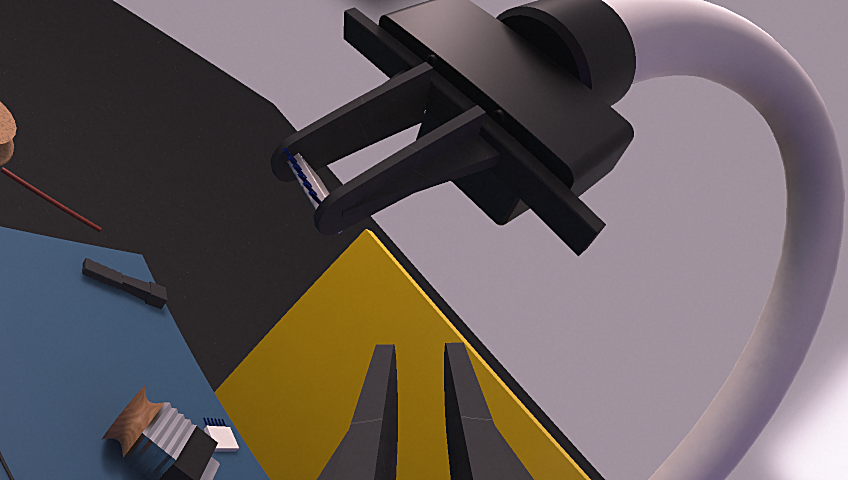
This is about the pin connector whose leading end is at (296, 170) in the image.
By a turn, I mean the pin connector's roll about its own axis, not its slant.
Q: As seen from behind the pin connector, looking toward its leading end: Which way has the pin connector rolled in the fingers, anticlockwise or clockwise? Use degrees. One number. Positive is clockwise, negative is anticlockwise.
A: -7
